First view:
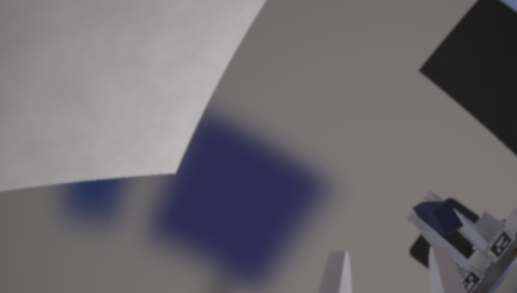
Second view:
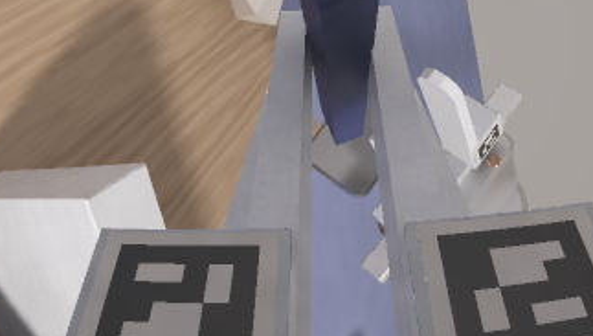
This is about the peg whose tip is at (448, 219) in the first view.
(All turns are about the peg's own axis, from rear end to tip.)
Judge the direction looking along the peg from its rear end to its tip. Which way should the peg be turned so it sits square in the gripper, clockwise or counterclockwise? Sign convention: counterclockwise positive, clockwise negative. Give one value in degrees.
-19

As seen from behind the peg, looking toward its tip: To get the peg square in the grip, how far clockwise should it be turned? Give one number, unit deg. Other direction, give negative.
19
